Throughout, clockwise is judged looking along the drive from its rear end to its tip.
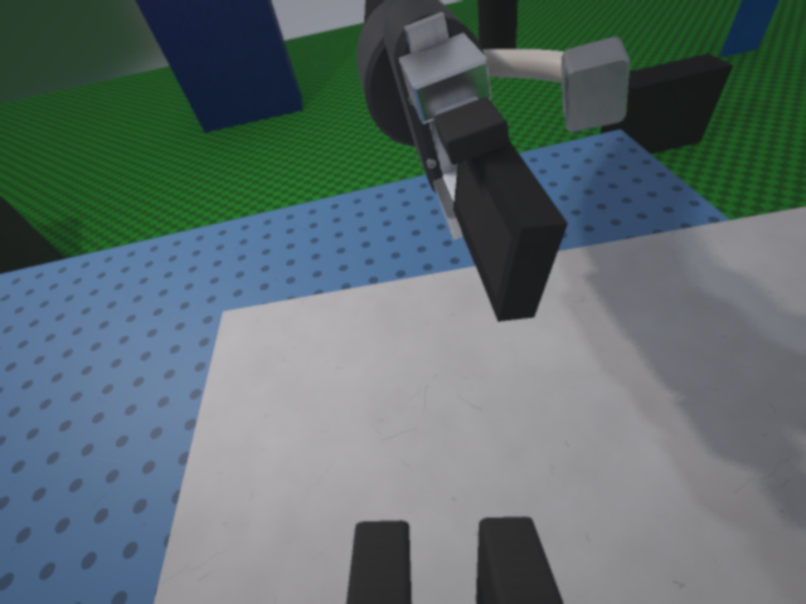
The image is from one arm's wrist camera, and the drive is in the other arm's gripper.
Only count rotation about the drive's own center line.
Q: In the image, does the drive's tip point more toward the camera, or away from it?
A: Toward
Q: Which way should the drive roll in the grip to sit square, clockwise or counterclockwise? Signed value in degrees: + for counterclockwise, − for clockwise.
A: -17
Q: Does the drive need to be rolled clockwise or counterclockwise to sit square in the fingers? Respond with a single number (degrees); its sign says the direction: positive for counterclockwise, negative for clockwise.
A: -17
